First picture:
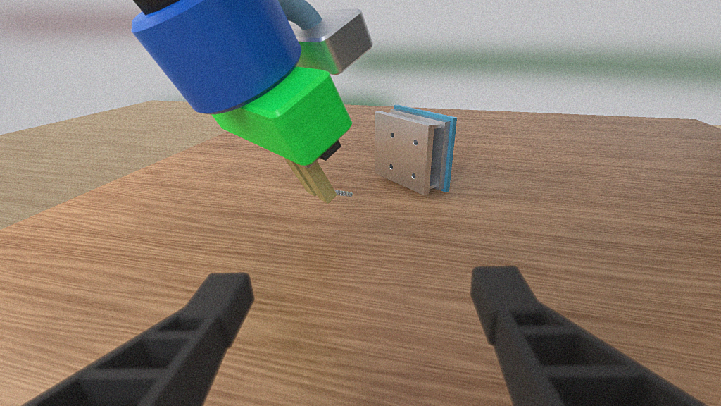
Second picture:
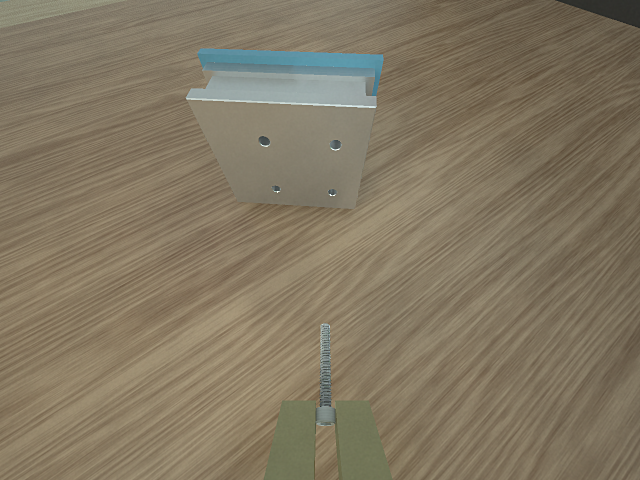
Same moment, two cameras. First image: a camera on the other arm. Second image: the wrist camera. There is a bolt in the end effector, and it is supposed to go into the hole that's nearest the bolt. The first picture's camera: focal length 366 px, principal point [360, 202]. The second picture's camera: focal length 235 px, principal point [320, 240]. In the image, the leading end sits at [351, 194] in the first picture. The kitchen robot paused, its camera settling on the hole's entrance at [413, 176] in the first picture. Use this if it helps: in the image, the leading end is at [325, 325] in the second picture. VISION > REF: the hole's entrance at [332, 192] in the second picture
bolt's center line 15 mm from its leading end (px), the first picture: [336, 192]
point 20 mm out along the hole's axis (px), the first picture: [396, 181]
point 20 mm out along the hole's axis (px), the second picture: [330, 223]
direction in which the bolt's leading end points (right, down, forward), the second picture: [0.01, -0.65, 0.76]
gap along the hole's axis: 69.0 mm
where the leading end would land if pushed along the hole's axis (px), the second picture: [334, 191]
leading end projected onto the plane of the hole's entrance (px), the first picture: [414, 175]
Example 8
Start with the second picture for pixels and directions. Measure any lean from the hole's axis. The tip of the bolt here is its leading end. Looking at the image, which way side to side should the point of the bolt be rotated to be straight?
Right
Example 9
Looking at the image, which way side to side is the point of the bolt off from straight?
Left
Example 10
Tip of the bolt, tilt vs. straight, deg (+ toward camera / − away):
-21°
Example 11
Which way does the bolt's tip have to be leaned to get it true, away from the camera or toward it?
Toward
